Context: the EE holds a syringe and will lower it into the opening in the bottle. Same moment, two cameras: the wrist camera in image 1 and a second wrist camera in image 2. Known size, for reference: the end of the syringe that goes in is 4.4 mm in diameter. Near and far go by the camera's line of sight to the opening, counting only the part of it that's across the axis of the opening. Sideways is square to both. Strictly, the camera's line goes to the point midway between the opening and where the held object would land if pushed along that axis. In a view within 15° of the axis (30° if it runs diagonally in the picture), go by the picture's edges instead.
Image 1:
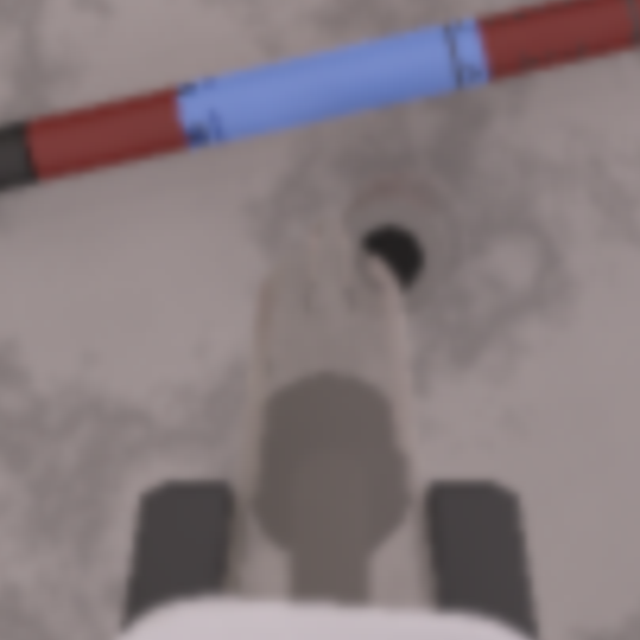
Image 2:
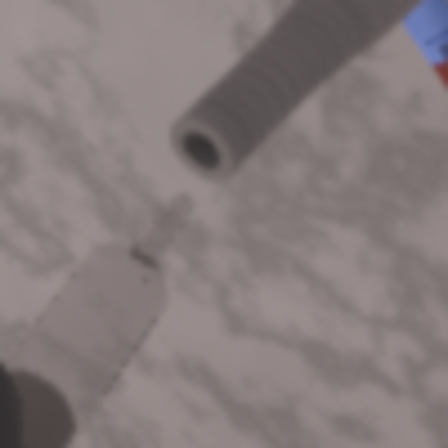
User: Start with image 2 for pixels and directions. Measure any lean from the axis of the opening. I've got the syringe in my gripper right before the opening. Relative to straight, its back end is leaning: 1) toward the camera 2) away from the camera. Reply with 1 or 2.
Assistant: 1
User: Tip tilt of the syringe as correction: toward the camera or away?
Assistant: As correction, the tip should be tilted 16.0° toward the camera.
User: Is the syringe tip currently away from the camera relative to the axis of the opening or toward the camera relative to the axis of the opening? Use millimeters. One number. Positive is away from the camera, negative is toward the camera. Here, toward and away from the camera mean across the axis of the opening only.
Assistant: 5.5
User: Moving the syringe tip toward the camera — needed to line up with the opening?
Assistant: Yes
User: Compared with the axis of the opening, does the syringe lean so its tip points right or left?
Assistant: Left
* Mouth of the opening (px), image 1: [389, 260]
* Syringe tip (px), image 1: [329, 235]
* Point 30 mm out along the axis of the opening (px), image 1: [378, 279]
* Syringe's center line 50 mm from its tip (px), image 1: [329, 452]
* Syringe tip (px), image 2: [184, 202]
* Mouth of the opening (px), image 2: [201, 150]
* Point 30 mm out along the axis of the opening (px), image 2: [79, 271]
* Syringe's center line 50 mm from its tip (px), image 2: [30, 411]
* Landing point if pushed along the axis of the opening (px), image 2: [204, 182]
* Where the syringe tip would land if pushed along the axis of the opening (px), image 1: [332, 232]
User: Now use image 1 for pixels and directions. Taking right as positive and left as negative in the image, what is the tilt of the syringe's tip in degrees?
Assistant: -3.6°
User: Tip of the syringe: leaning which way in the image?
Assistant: Left
